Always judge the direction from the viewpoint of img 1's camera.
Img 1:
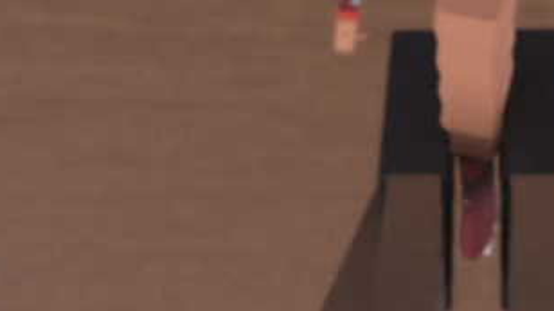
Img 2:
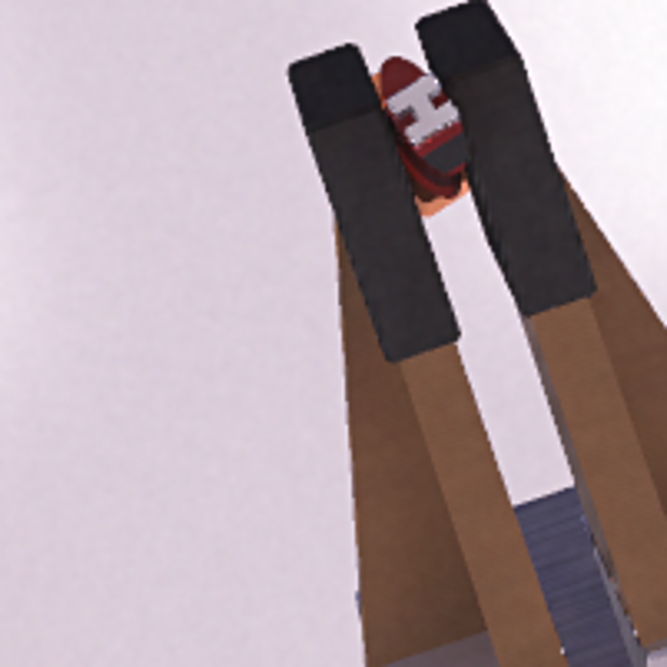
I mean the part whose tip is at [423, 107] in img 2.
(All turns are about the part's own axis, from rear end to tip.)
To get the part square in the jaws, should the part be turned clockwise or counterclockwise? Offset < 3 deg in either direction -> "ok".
counterclockwise
